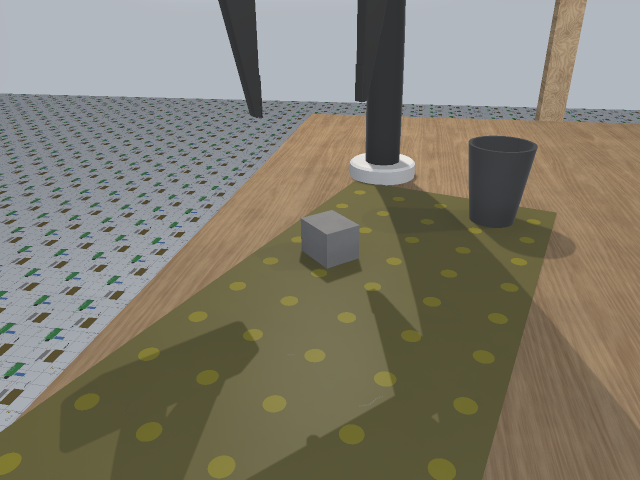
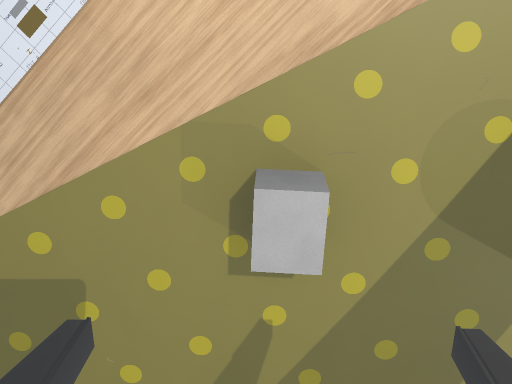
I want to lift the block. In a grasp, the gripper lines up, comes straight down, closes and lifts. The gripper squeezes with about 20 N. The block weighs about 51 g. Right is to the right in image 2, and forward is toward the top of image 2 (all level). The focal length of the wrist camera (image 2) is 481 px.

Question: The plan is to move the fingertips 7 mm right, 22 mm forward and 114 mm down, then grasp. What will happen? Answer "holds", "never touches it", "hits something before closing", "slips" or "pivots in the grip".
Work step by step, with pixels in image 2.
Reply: Open fingertips: [183, 157] and [392, 159]
Their height above the table: 25 mm
Way in: clear.
Between the pads: nothing. They close 8 mm to the side of it.
Answer: never touches it
